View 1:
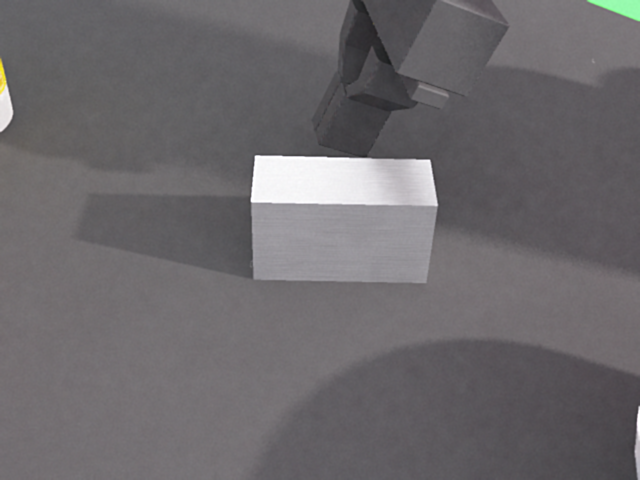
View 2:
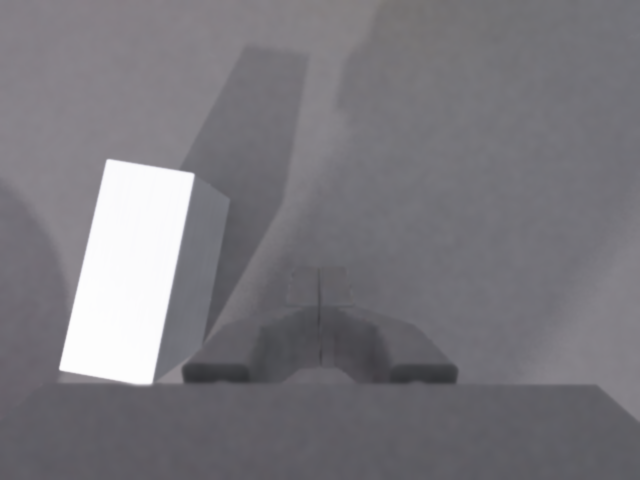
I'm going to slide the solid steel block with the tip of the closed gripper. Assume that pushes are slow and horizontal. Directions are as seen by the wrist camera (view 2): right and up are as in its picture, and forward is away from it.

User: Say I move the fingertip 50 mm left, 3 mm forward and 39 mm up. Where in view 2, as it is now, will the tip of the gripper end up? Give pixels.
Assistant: (187, 189)

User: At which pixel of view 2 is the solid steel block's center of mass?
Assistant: (161, 267)

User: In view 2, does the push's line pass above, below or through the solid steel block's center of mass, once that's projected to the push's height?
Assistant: Above it

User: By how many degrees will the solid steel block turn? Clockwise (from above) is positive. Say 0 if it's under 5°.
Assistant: -28
